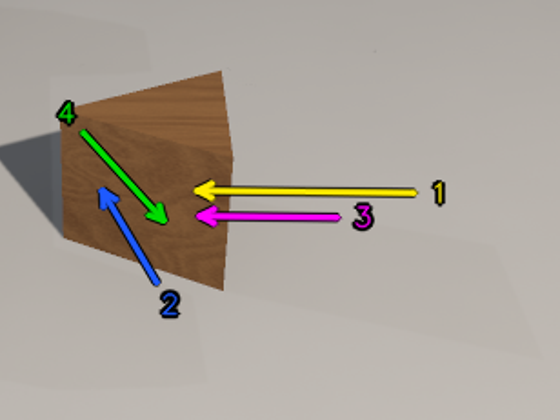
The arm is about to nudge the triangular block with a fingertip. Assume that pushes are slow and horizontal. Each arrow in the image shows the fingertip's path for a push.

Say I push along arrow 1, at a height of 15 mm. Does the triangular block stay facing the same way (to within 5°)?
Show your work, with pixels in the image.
The push goes from (413, 192) to (197, 190).
In the image, it goes mostly left.
The center of mass is at (168, 177). Projected to the push's height, it's at (168, 189).
The push's line passes through the center of mass.
Pushing left, through the center of mass, slides it with almost no turn.
Answer: Yes
